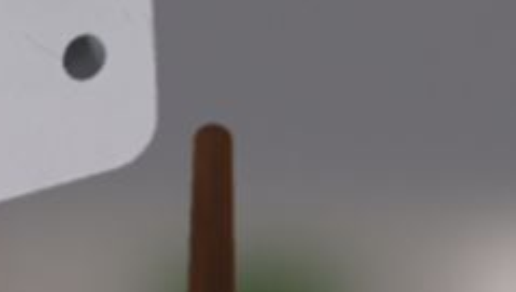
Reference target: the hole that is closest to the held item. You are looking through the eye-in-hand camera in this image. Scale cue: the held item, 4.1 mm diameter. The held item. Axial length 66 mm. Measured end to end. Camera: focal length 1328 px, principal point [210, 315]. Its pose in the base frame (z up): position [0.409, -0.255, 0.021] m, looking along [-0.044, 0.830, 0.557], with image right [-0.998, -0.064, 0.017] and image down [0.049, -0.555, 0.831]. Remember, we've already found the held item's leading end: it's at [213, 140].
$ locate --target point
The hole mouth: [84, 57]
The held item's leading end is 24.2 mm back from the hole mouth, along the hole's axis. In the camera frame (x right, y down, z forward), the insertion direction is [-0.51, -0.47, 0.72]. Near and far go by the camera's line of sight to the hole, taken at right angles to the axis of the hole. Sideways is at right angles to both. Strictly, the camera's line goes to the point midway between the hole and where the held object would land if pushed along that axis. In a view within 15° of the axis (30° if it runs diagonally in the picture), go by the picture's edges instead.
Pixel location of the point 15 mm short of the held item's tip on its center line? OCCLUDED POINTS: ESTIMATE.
[212, 210]
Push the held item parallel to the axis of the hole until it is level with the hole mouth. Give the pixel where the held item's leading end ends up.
[104, 61]
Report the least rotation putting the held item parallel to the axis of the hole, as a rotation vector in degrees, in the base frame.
[-1, 0, -31]
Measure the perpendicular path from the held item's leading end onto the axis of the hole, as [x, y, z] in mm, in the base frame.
[2.2, -1.1, -1.0]
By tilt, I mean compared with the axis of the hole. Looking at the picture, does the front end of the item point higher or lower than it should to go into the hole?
higher
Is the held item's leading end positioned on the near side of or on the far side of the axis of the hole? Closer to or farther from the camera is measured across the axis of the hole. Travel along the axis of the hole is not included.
far side
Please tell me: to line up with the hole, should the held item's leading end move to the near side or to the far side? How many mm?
2 mm to the near side
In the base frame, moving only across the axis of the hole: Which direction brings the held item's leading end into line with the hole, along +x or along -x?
+x
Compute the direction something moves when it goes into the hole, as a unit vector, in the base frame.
[0.46, 0.89, 0.00]
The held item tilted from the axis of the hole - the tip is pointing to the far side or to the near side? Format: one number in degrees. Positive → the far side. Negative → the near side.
24
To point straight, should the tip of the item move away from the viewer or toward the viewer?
toward
